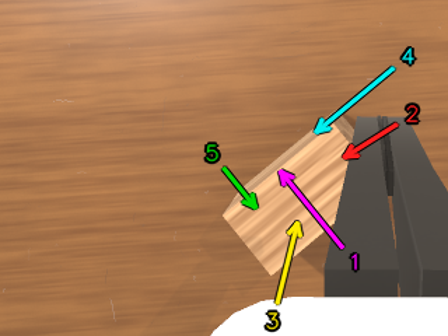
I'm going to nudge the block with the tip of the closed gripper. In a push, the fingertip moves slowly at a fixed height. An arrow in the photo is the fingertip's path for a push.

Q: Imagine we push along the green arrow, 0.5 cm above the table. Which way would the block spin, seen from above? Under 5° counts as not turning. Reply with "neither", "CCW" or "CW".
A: CCW
